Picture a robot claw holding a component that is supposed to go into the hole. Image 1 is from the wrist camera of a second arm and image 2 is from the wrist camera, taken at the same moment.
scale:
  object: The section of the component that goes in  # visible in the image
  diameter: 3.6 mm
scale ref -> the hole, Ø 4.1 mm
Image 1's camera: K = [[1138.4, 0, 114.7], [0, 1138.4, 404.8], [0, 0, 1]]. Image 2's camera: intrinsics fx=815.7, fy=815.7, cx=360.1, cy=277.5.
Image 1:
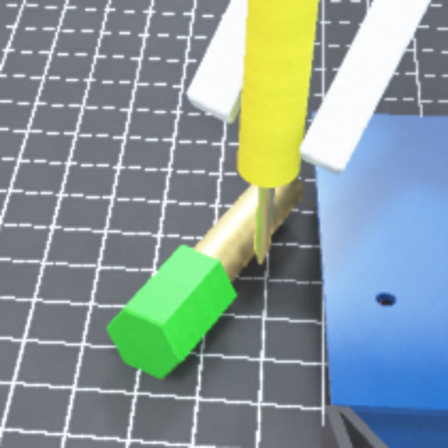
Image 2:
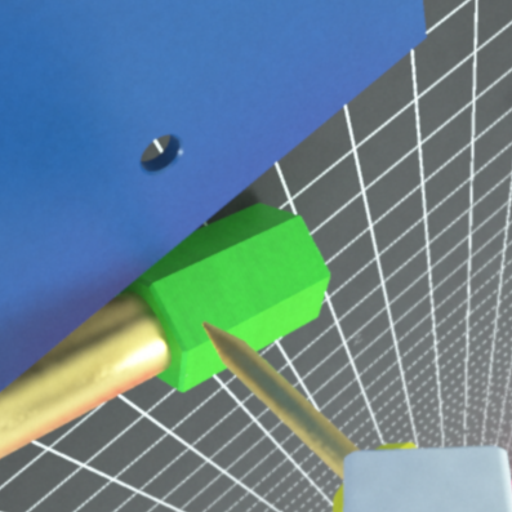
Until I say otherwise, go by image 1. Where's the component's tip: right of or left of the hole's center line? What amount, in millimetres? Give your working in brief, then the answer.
Tip at [260, 263], hole at [386, 299]
Gap along the axis ≈ 1.8 mm
Pushed straight in, it lands at [259, 270]
Its miss has a component of 129.5 px left
Scale that way ≈ 4.63 px/mm
Offset = 129.5 / 4.63 = 28.0 mm
So: Left, 28.0 mm
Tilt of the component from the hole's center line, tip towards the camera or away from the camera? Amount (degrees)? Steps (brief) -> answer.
Tip at [260, 263]
50 mm back along its center line: [276, 74]
If it were straight, that would be at [283, 61]
The difference has a component of 13.0 px towards the camera
At about 2.93 px/mm, that's 13.0 / 2.93 = 4.4 mm
Its rear end leans asin(4.4 / 50) = 5° that way, so its tip points away from the camera
So: Away, 5°
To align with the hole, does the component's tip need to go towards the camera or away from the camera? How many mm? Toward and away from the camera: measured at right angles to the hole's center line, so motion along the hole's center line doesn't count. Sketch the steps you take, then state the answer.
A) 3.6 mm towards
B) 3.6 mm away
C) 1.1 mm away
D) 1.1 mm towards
Image 1: tip at [260, 263], hole at [386, 299]
Image 2: tip at [203, 323], hole at [162, 155]
Let g be the gap along the axis, d the offset away from image 1's camera, and s the offset to the right in image 1
s ≈ -28.0 mm
In image 1 it looks 2.3 mm out along the axis: 0.75 g + 0.66 d + 0.05 s = 2.3
In image 2 it looks -9.9 mm across the axis (right is positive): -0.97 d + 0.23 s = -9.9
Solving: g = 1.8 mm, d = 3.6 mm
So: A
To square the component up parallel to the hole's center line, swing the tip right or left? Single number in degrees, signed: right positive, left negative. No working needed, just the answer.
-1
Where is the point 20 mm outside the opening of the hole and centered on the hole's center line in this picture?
[402, 226]
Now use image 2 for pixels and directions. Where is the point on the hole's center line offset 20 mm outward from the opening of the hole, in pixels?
[300, 303]
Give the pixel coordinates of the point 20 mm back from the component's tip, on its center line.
[322, 437]
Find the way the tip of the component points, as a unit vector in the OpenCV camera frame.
[-0.72, -0.61, 0.34]
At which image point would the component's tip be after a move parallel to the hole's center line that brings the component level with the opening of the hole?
[195, 312]
